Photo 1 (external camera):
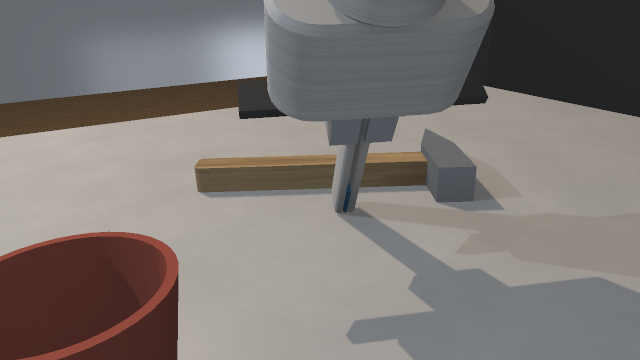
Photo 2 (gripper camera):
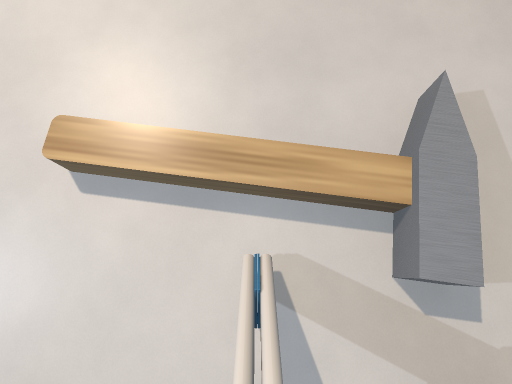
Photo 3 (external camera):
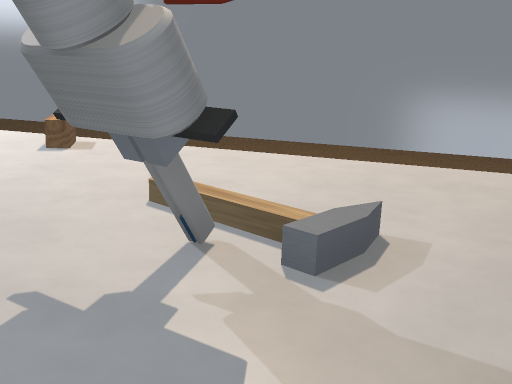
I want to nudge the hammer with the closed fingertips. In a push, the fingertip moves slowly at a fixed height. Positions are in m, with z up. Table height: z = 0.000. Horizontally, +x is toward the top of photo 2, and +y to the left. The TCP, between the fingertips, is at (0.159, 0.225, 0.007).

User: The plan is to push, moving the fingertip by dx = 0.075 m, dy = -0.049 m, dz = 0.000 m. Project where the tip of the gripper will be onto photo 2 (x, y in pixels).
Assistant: (342, 135)

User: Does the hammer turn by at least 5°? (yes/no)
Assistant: yes

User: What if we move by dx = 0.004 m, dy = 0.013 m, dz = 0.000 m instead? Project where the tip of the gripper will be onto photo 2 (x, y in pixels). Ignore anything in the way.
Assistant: (232, 262)
